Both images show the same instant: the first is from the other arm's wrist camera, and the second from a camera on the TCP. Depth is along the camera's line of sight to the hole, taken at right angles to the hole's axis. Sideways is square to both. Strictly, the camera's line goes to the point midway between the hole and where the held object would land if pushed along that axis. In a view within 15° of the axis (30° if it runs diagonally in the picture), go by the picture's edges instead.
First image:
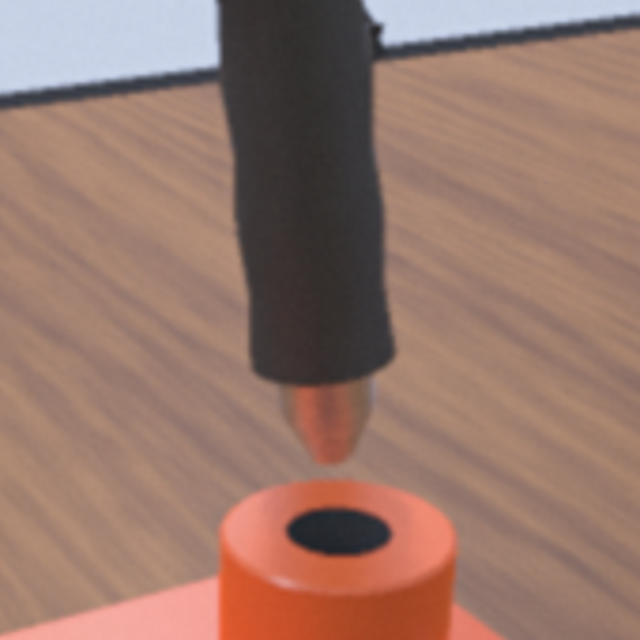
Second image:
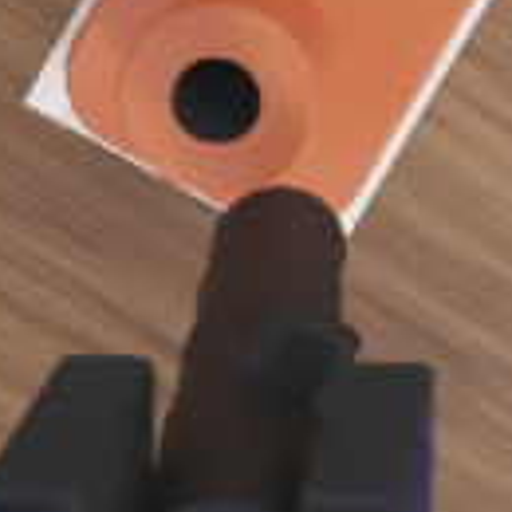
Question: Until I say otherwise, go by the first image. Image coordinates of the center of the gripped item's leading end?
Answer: (332, 456)
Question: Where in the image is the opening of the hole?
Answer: (338, 531)
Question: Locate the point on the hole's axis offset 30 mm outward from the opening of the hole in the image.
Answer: (355, 177)
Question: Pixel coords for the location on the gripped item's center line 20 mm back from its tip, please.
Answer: (311, 234)
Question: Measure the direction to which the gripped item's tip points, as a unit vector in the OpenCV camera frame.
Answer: [0.11, 0.87, 0.49]
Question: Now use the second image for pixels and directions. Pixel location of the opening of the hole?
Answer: (216, 100)
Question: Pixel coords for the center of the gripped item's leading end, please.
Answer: (284, 213)
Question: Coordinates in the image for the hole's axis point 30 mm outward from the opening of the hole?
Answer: (131, 228)
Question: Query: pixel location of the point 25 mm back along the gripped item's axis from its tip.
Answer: (266, 323)
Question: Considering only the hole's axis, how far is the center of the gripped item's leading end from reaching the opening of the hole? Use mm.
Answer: 0 mm
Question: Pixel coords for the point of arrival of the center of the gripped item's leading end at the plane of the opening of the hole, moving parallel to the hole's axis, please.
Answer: (285, 212)
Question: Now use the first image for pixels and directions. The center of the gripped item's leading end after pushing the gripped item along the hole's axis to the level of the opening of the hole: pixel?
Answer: (332, 460)
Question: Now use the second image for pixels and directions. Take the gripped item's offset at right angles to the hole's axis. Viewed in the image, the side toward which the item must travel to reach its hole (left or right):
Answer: Left
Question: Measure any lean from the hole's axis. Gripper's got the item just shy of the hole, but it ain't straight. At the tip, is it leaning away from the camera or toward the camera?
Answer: Away
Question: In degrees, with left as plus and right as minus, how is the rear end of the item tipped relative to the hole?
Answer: -5°
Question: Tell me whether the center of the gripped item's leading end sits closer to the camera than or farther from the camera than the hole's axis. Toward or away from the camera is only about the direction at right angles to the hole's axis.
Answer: Farther
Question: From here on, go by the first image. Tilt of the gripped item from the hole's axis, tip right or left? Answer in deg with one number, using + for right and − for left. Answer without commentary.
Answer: 7
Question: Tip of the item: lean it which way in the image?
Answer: Left
